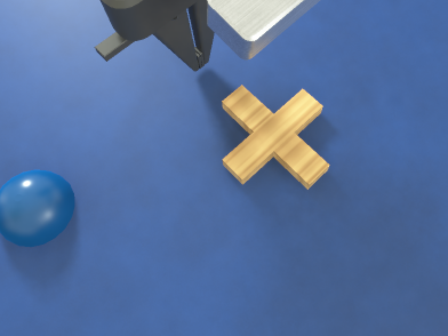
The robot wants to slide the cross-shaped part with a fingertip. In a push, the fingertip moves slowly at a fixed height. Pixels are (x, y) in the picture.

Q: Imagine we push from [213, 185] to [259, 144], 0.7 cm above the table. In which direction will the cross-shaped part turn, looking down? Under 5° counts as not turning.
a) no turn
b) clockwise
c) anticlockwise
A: a
